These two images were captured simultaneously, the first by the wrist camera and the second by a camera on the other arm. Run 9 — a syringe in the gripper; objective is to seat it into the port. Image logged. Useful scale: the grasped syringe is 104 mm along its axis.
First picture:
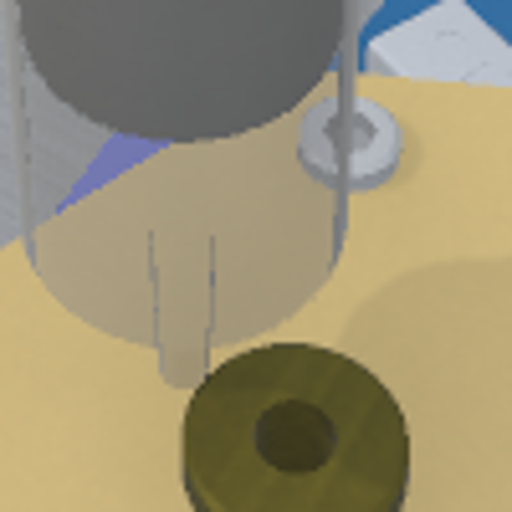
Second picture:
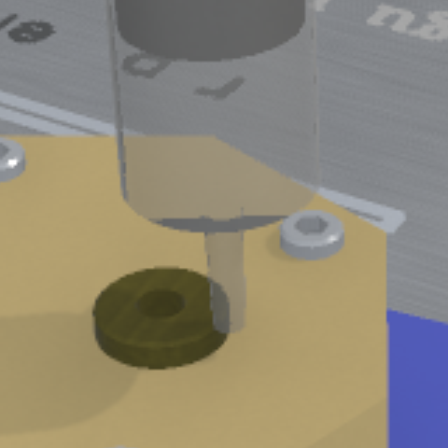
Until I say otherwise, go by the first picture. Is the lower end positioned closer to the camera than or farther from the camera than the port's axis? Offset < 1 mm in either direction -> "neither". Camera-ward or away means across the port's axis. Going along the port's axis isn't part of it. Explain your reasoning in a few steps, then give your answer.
The first picture: lower end at (184, 366), port at (295, 436)
The second picture: lower end at (229, 324), port at (160, 303)
Let g be the gap along the axis, d the offset away from the first picture's camera, and s the offset to the right in the first picture
s ≈ -6.4 mm
In the first picture it looks 3.5 mm out along the axis: 0.55 g + 0.84 d + 0.03 s = 3.5
In the second picture it looks -2.4 mm out along the axis: 0.81 g - 0.58 d + 0.02 s = -2.4
Solving: g = 0.2 mm, d = 4.2 mm
So: Farther

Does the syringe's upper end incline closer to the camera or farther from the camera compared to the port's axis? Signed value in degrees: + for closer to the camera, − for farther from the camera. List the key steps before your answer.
If it were straight, the syringe would be seen about 35° from end-on
It's seen about 32° from end-on
Its upper end leans 35 - 32 = 3° closer to the camera, so its lower end points farther from the camera
So: 3

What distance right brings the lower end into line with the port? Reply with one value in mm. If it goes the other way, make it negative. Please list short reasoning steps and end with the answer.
Lower end at (184, 366), port at (295, 436)
Gap along the axis ≈ 0.2 mm
Pushed straight in, it lands at (184, 368)
Its miss has a component of 111.2 px left
Scale that way ≈ 17.28 px/mm
Offset = 111.2 / 17.28 = 6.4 mm
So: 6.4
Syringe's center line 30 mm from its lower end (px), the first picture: (180, 35)
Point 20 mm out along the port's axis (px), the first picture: (300, 215)
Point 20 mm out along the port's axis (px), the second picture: (147, 124)
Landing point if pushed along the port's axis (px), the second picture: (229, 326)
